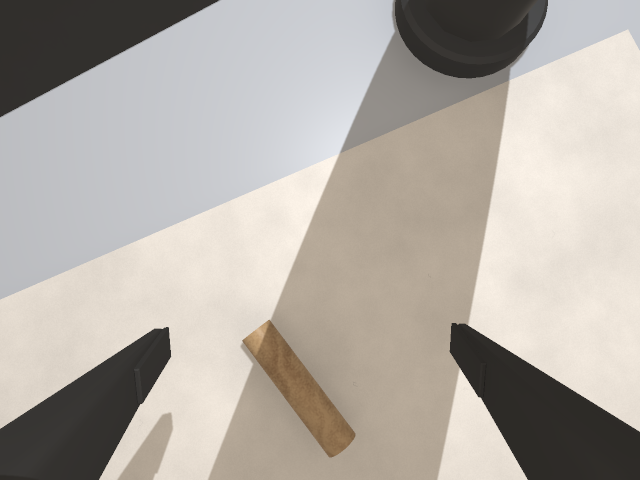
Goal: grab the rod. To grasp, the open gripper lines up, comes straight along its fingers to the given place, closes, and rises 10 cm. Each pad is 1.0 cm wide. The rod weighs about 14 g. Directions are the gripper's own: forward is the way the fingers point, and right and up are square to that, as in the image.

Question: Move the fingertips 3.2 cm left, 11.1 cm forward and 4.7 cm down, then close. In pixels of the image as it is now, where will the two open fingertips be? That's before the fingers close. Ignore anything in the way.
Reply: [176, 332] and [330, 330]

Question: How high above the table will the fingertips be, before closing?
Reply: 1.1 cm

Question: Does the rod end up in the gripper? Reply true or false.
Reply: false
